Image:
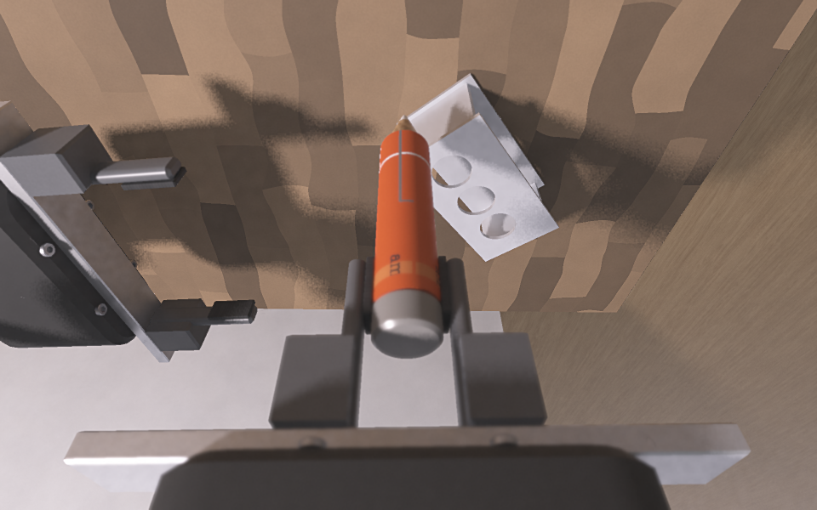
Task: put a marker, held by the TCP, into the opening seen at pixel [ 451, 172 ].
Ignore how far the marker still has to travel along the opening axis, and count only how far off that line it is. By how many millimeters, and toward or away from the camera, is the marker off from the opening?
32 mm toward the camera.
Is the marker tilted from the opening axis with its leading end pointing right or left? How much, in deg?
0°
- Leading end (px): (404, 117)
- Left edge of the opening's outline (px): (431, 174)
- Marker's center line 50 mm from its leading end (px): (405, 200)
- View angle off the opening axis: 38°
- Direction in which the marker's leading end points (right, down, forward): [-0.01, -0.74, 0.67]
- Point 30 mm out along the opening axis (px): (457, 217)
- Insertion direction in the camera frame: [-0.01, -0.74, 0.67]
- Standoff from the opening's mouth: 3 mm
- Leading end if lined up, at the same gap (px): (452, 176)
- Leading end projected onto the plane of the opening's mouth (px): (404, 112)
